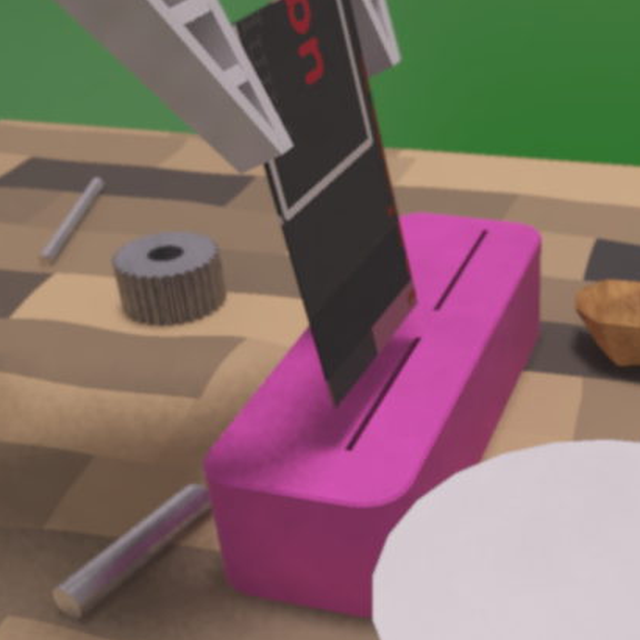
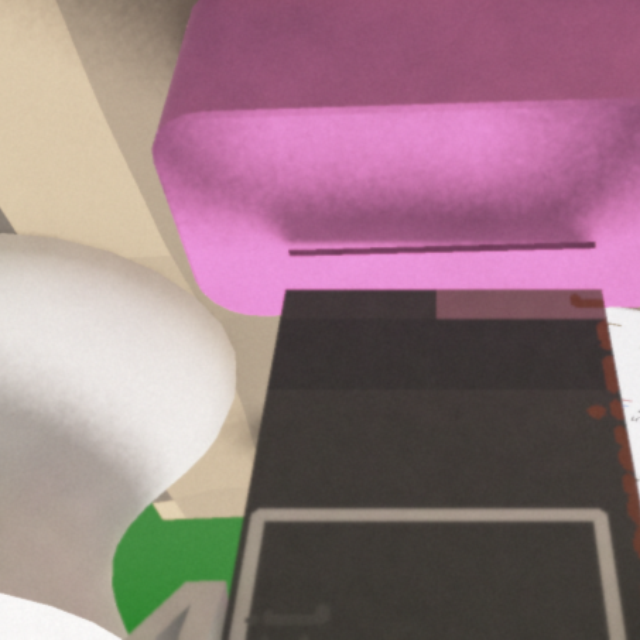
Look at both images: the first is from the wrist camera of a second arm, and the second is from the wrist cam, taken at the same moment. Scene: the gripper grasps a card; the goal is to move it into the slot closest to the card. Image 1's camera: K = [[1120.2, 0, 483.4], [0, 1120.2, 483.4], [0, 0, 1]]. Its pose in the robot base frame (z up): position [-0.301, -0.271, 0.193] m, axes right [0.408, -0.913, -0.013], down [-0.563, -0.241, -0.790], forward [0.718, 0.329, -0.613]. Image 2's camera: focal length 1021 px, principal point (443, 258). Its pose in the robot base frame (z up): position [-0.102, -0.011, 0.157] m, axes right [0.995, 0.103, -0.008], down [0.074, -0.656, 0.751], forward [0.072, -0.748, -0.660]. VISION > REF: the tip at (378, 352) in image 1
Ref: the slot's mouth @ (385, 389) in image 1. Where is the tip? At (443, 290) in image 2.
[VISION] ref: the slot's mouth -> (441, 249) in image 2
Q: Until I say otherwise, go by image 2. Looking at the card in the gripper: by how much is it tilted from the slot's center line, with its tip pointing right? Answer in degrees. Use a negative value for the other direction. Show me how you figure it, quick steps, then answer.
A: Tip at (443, 290)
50 mm back along its center line: (443, 536)
If it were straight, that would be at (440, 568)
The difference has a component of 2.4 px right
At about 7.37 px/mm, that's 2.4 / 7.37 = 0.3 mm
Its back end leans asin(0.3 / 50) = 0° that way
Final answer: 0

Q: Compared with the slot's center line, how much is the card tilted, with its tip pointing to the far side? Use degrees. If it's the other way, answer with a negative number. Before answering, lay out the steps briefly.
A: If it were straight, the card would be seen about 50° from end-on
It's seen about 41° from end-on
Its back end leans 50 - 41 = 9° to the near side, so its tip points to the far side
Final answer: 9

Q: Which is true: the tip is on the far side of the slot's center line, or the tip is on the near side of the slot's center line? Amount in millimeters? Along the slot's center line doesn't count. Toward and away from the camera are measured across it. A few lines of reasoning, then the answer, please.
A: Image 2: tip at (443, 290), slot at (441, 249)
Image 1: tip at (378, 352), slot at (385, 389)
Let g be the gap along the axis, d the offset away from image 2's camera, and s the offset to the right in image 2
s ≈ 0.5 mm
In image 2 it looks 7.0 mm out along the axis: 0.75 g + 0.67 d = 7.0
In image 1 it looks 9.5 mm out along the axis: 0.84 g - 0.23 d + 0.49 s = 9.5
Solving: g = 10.6 mm, d = -1.4 mm
Final answer: near side, 1.4 mm

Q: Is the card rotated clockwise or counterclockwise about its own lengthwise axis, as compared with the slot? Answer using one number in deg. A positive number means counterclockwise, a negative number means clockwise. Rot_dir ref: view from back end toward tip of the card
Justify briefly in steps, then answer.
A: Across its tip, its midline runs from (293, 290) to (593, 290)
Matched to the slot, that would run from (294, 295) to (594, 284)
So it's rolled about 3° clockwise
Final answer: -3
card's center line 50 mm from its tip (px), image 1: (330, 159)
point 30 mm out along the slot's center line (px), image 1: (377, 285)
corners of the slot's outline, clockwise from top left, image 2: (290, 249), (593, 241), (593, 248), (292, 256)
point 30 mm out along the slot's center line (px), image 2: (439, 389)
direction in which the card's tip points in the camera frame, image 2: [0.00, -0.63, 0.78]
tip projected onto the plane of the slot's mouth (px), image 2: (444, 244)
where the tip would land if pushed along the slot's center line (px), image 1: (381, 388)

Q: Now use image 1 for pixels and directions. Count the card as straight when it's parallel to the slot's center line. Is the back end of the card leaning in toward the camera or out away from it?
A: away

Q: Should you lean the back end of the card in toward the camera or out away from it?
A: toward

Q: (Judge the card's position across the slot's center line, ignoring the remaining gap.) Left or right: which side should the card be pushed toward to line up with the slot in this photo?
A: right

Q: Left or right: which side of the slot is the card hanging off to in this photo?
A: left
